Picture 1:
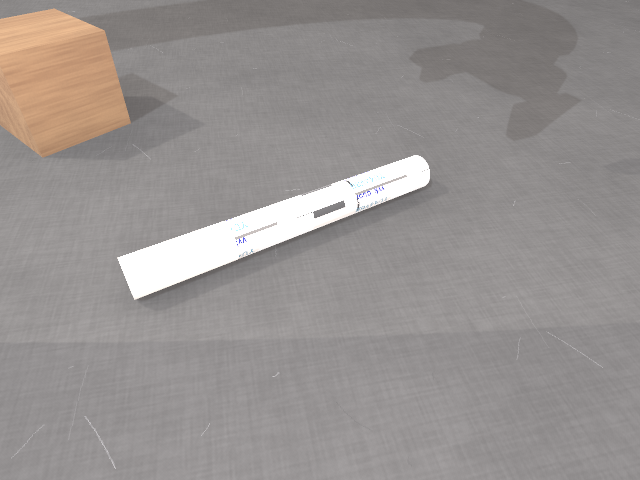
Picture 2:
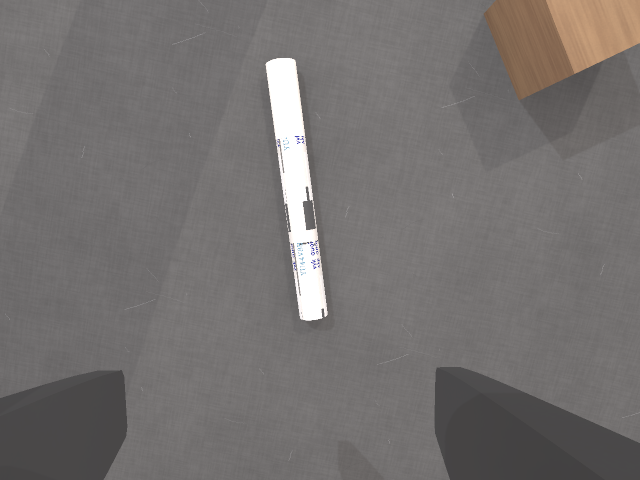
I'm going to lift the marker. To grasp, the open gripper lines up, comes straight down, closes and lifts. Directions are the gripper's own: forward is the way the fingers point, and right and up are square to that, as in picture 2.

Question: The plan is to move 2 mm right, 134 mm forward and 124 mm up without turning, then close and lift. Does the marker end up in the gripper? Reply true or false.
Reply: true

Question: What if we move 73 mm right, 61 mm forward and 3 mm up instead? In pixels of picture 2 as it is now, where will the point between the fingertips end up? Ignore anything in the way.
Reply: (479, 313)

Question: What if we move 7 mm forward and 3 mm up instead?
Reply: (282, 376)
